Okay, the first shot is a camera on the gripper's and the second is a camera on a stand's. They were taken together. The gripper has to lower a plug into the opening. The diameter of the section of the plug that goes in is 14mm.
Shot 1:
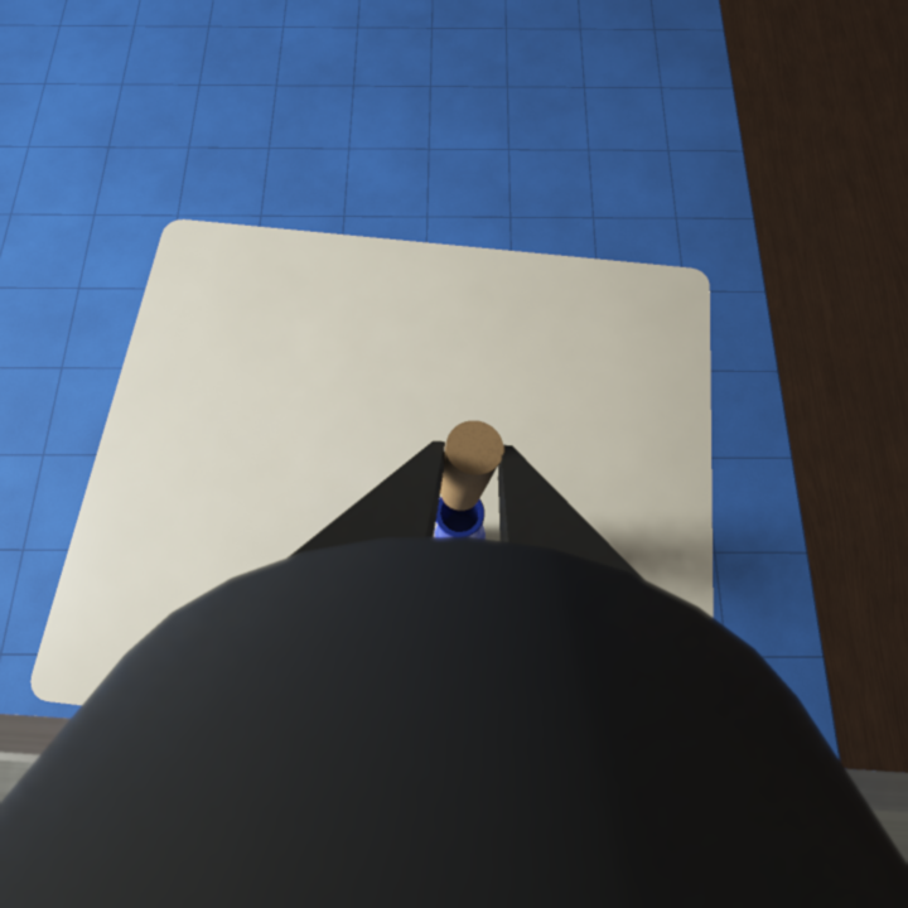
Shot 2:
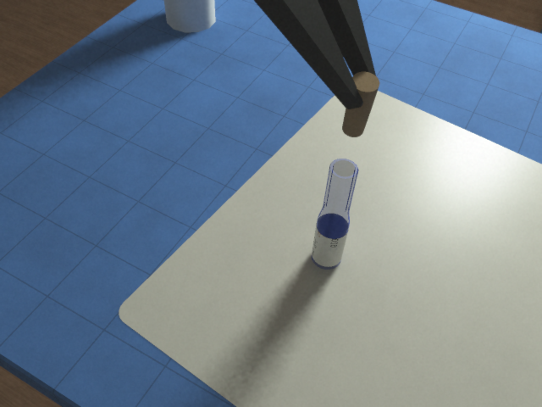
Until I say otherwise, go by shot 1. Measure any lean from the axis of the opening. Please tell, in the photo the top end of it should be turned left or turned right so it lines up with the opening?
left
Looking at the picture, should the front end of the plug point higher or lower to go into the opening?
higher
